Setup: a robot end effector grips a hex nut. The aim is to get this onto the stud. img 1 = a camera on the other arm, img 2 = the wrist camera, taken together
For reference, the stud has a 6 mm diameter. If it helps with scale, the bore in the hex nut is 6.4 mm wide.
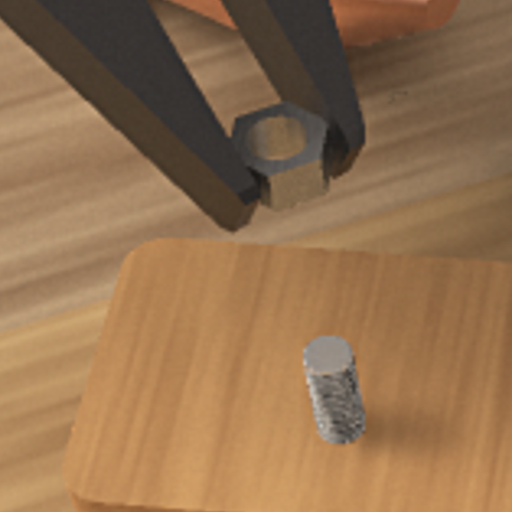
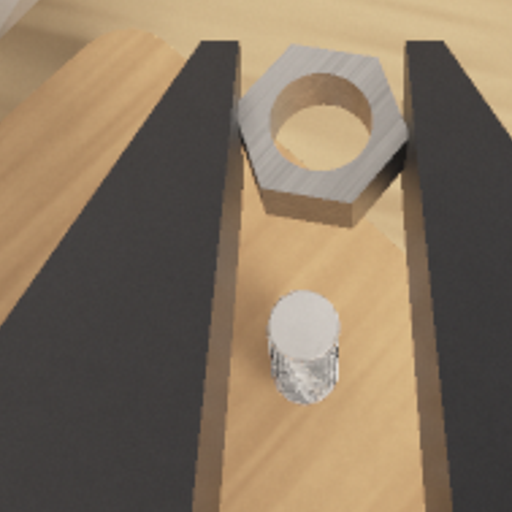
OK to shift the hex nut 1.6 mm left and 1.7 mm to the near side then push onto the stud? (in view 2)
Yes. It's already straight, so go ahead.
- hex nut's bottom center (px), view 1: (284, 175)
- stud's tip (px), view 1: (327, 353)
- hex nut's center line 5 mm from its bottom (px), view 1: (277, 138)
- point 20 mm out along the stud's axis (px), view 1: (303, 232)
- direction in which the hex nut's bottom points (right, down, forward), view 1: [0.01, 0.55, 0.83]
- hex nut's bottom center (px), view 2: (323, 151)
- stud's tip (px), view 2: (303, 324)
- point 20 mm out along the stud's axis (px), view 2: (300, 237)
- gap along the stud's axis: 30.9 mm
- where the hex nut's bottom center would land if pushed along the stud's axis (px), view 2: (323, 303)
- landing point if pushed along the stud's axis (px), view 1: (323, 369)
